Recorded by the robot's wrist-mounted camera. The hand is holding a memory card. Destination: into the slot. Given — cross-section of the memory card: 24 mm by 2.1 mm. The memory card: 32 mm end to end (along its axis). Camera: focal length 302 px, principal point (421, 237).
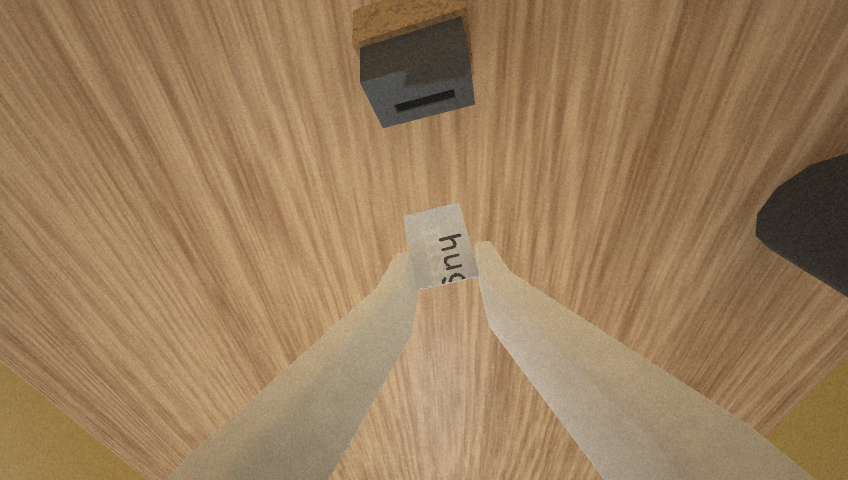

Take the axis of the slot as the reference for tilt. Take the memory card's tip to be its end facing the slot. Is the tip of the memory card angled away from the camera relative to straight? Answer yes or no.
no
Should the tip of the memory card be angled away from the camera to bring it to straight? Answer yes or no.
yes
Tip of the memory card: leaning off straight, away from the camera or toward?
Toward
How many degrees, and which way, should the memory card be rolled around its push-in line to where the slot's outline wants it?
5° counterclockwise.
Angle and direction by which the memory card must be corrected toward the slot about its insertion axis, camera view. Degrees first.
5° counterclockwise
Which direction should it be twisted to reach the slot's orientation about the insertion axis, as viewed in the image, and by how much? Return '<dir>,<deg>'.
counterclockwise,5
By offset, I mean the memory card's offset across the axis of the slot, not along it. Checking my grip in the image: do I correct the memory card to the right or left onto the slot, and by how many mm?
Right, 2 mm
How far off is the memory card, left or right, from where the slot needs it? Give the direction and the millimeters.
2 mm left
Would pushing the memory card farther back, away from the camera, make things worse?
Yes
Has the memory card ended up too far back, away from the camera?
Yes
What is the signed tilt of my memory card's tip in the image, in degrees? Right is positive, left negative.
-7°
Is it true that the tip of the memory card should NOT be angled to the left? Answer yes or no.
yes
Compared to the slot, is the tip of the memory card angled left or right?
Left.
